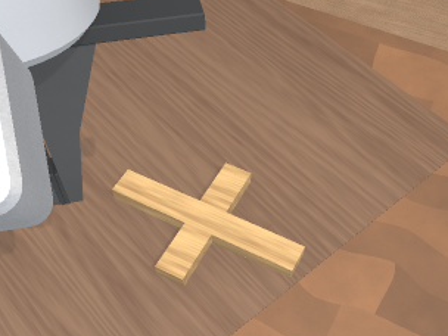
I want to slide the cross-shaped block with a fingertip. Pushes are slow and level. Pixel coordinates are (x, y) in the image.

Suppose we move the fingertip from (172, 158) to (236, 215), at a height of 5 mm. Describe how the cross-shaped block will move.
It slides, and turns clockwise by about 30° (seen from above).
